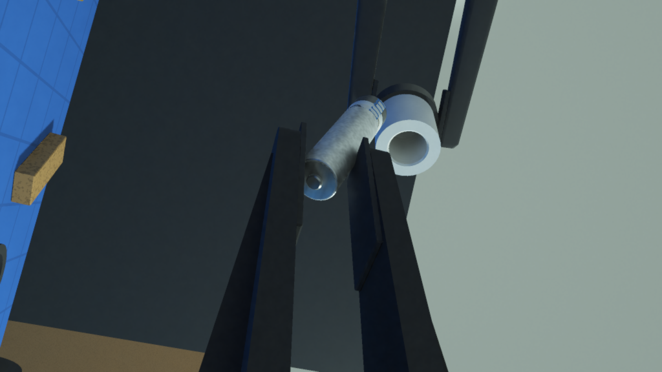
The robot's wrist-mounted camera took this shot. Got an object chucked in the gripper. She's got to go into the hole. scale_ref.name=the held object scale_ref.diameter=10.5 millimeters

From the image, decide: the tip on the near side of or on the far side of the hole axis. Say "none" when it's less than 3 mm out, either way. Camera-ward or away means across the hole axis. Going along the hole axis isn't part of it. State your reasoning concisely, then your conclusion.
Tip at (369, 111), hole at (407, 148)
Gap along the axis ≈ 6.4 mm
Pushed straight in, it lands at (369, 102)
Its miss has a component of 50.4 px to the near side
Scale that way ≈ 2.88 px/mm
Offset = 50.4 / 2.88 = 17.5 mm
Final answer: near side
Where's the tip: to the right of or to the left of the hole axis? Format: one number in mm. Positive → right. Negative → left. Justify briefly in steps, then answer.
Tip at (369, 111), hole at (407, 148)
Gap along the axis ≈ 6.4 mm
Pushed straight in, it lands at (369, 102)
Its miss has a component of 34.3 px left
Scale that way ≈ 3.28 px/mm
Offset = 34.3 / 3.28 = 10.5 mm
Final answer: -10.5
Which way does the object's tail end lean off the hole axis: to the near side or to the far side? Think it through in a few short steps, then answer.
Tip at (369, 111)
30 mm back along its center line: (335, 154)
If it were straight, that would be at (371, 167)
The difference has a component of 13.3 px to the near side
At about 3.5 px/mm, that's 13.3 / 3.5 = 3.8 mm
Its tail end leans asin(3.8 / 30) = 7° that way, so its tip points to the far side
Final answer: near side
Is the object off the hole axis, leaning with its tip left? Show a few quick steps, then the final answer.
Tip at (369, 111)
30 mm back along its center line: (335, 154)
If it were straight, that would be at (371, 167)
The difference has a component of 33.8 px left
At about 4.1 px/mm, that's 33.8 / 4.1 = 8.2 mm
Its tail end leans asin(8.2 / 30) = 16° that way, so its tip points right
Final answer: no
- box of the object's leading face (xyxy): [352, 95, 386, 128]
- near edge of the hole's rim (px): (406, 132)
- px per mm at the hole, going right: 3.2
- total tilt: 18°
